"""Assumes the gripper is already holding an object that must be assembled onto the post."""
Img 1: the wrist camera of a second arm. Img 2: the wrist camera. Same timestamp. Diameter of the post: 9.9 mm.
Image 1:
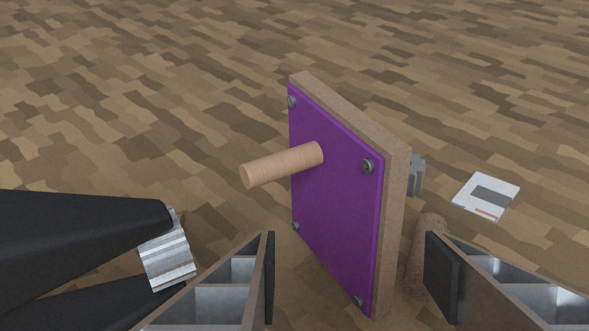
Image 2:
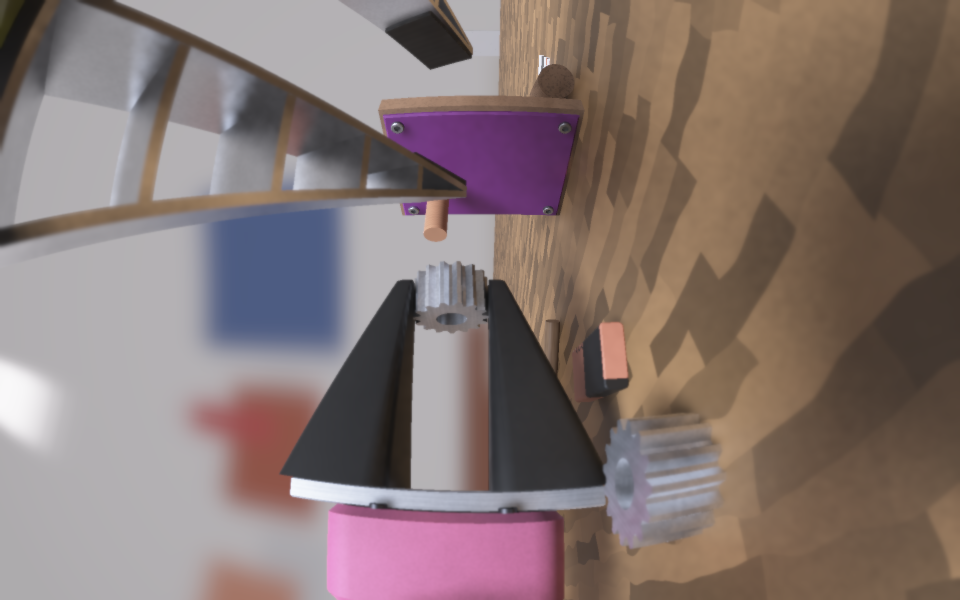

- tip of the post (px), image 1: (244, 177)
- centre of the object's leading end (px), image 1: (183, 240)
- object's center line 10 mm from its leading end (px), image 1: (154, 251)
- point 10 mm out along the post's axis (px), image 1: (219, 185)
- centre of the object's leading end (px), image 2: (450, 280)
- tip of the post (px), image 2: (435, 234)
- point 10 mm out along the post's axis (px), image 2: (433, 254)
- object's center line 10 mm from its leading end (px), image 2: (451, 305)
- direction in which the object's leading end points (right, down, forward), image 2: [-0.05, -0.90, 0.44]
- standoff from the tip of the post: 29 mm
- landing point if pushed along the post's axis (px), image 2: (453, 217)
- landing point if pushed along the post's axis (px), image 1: (259, 211)
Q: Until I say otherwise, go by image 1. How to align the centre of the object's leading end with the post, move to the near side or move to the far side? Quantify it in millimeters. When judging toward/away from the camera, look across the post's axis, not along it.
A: far side, 3 mm
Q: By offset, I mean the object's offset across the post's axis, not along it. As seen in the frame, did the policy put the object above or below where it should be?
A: Below
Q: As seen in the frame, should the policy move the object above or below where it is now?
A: Above
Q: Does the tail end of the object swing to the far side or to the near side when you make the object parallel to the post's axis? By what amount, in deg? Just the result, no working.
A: near side, 3 degrees
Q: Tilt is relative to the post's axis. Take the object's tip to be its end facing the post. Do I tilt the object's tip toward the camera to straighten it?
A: No.
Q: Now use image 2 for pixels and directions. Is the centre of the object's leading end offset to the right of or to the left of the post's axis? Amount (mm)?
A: right, 7 mm
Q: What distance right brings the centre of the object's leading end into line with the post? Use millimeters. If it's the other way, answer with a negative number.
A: -7
